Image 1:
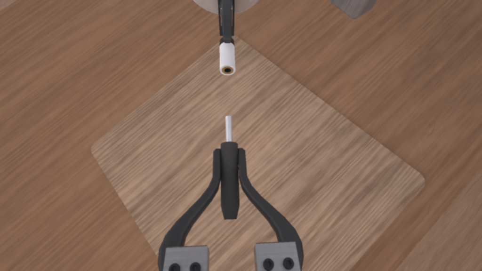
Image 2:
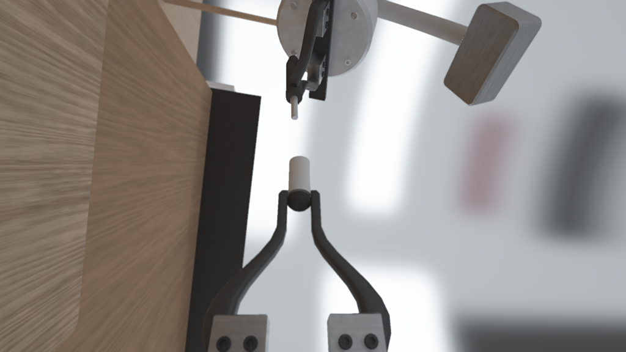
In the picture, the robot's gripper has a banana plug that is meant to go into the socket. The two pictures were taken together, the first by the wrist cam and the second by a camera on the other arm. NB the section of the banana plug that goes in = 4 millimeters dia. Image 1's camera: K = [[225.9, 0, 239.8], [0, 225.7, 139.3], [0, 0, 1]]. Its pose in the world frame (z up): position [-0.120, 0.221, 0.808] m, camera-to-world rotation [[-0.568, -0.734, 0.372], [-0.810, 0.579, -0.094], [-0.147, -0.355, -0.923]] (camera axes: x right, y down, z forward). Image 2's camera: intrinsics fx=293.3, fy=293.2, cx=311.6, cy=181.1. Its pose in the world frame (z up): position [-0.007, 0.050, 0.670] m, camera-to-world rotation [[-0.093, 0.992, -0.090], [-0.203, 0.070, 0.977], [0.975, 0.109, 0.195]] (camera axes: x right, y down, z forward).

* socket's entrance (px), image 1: (227, 70)
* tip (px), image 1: (228, 116)
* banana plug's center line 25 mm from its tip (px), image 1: (229, 156)
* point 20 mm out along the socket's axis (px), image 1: (228, 96)
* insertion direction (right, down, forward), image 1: [-0.04, -0.93, 0.37]
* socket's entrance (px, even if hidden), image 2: (299, 162)
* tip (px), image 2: (294, 118)
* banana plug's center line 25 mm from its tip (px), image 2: (294, 90)
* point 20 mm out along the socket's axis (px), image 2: (299, 133)
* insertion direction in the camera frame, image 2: [0.02, 0.80, -0.60]
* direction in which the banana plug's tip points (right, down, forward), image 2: [0.05, 0.79, -0.61]
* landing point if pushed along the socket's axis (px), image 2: (293, 162)
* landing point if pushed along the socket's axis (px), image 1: (227, 73)
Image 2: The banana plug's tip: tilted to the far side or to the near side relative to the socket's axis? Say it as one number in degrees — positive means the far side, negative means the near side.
-1
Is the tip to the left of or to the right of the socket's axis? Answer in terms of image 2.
left
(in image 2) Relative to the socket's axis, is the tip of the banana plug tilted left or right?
right
